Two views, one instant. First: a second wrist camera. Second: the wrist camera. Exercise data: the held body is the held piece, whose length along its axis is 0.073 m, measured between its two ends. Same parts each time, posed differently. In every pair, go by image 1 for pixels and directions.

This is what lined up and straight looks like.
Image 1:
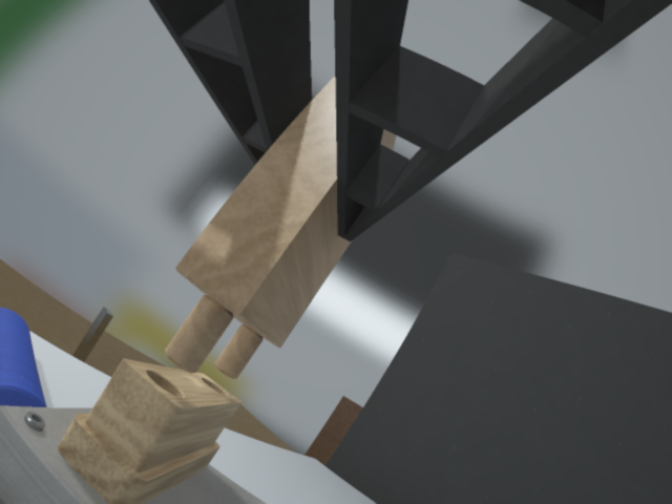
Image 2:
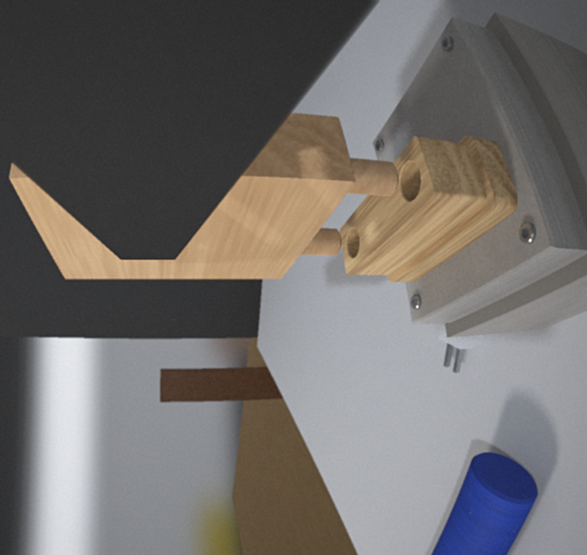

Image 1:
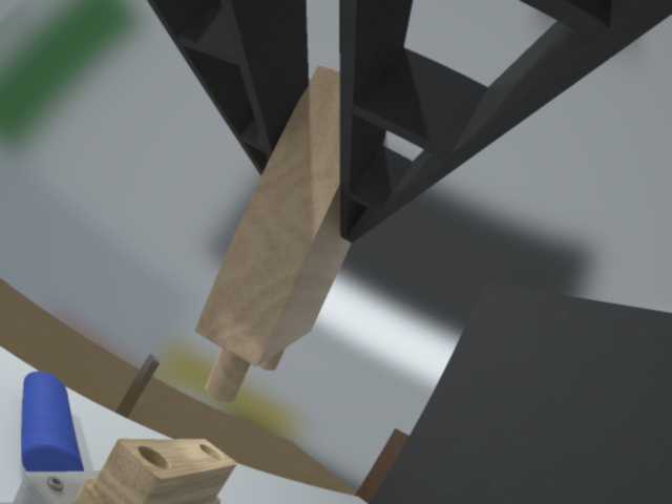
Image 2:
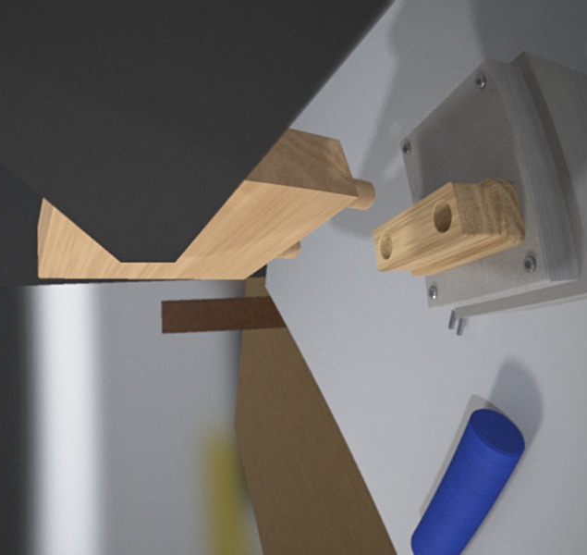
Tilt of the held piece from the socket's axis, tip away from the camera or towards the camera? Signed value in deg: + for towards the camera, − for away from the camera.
-18
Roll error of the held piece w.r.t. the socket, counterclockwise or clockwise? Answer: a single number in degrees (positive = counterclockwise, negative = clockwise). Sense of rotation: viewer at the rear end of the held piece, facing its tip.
9

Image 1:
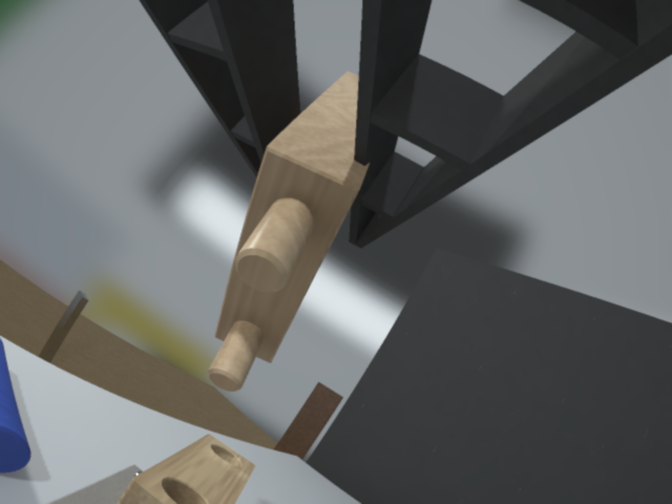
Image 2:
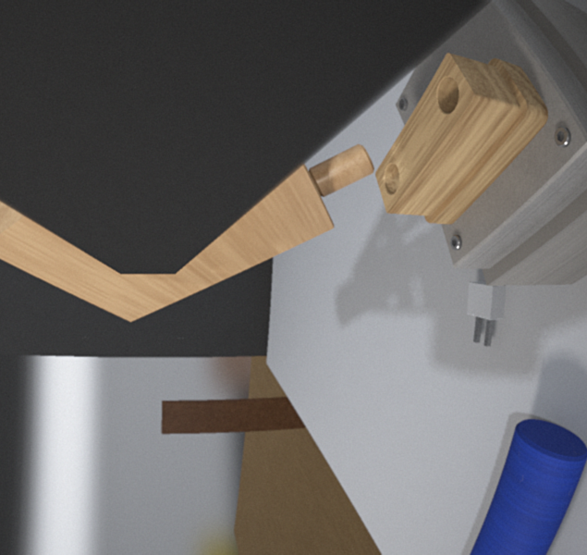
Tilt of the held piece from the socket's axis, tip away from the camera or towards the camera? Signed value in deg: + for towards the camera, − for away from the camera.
34
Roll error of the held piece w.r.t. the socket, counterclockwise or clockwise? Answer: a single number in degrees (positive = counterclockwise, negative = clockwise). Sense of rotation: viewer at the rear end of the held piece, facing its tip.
4
